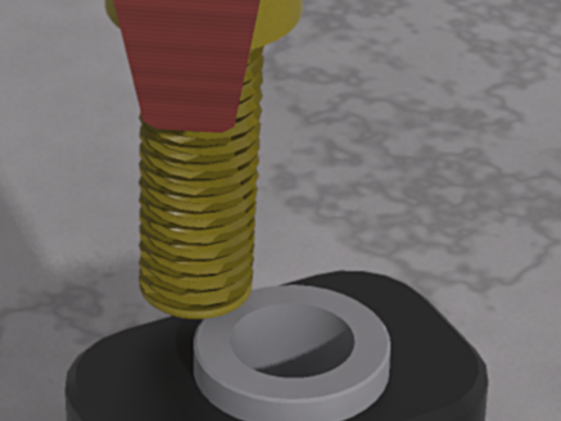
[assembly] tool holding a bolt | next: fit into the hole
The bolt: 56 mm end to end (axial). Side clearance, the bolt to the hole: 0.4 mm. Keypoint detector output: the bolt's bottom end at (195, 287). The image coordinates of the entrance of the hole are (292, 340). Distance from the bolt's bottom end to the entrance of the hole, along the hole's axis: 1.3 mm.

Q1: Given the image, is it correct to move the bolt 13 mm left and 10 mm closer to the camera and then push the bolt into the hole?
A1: No. That move goes the wrong way. Move the bolt 13 mm right and 10 mm closer to the camera. Then push it straight in.
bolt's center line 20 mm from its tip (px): (199, 164)
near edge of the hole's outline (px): (293, 378)
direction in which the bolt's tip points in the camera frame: [-0.09, 0.83, 0.56]
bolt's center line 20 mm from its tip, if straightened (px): (195, 164)
